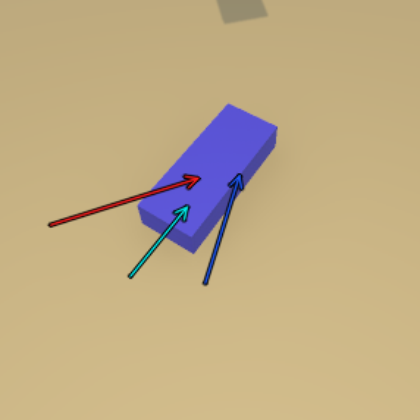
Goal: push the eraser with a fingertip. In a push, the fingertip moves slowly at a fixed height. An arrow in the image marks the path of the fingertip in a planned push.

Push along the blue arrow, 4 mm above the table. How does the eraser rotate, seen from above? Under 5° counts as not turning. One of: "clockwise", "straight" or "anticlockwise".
straight
